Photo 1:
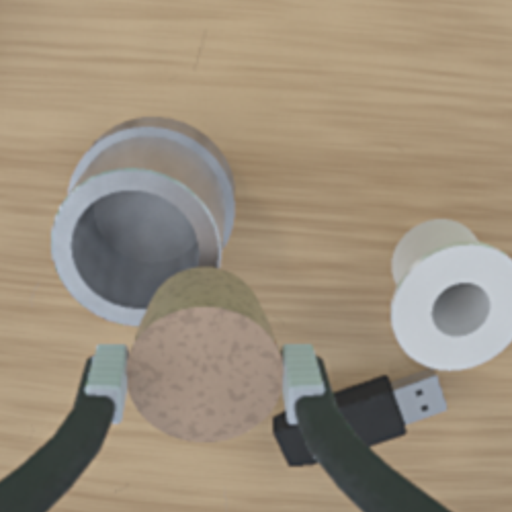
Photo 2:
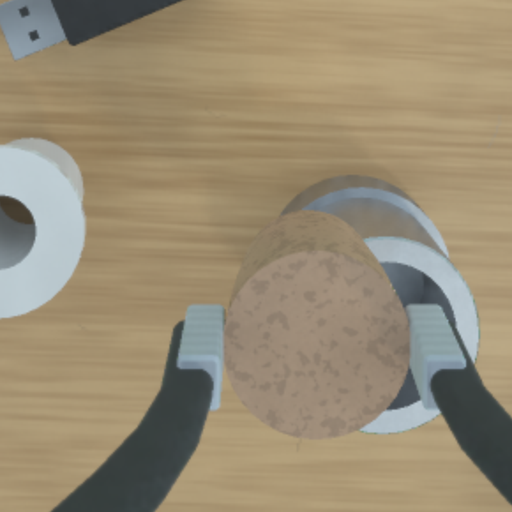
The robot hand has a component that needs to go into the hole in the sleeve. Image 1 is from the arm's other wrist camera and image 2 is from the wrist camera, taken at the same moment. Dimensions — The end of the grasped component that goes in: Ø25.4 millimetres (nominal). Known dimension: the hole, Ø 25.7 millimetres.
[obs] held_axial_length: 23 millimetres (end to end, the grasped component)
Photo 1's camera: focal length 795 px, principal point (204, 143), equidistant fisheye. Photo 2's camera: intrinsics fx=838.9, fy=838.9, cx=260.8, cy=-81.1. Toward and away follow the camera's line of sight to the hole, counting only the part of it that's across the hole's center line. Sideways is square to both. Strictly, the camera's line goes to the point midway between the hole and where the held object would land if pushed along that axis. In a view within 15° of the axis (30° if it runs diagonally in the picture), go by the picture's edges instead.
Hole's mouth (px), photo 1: (134, 251)
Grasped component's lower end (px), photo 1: (204, 319)
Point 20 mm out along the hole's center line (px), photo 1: (118, 296)
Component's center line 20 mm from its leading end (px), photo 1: (204, 368)
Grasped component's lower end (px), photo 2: (307, 275)
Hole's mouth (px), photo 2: (385, 335)
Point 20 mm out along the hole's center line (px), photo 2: (412, 395)
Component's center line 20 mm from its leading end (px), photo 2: (315, 333)
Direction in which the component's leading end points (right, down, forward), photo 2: [0.00, 0.00, 1.00]
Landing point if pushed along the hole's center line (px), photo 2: (304, 266)
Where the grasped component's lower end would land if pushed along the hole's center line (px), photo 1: (206, 309)
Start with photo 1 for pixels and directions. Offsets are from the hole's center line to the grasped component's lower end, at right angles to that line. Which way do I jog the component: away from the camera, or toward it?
toward
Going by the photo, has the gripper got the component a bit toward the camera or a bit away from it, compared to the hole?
A bit away from the camera, 9 mm.
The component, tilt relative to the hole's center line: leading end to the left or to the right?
Left
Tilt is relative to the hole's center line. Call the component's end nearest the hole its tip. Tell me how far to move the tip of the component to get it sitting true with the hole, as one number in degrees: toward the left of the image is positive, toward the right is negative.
-3°
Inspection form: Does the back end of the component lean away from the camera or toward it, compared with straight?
The back end leans 3° toward the camera.
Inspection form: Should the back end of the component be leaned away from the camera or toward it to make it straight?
The back end should be leaned 3° away from the camera.
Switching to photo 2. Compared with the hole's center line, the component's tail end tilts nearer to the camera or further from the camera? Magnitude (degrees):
Further, 1°
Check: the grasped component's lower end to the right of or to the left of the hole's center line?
Left
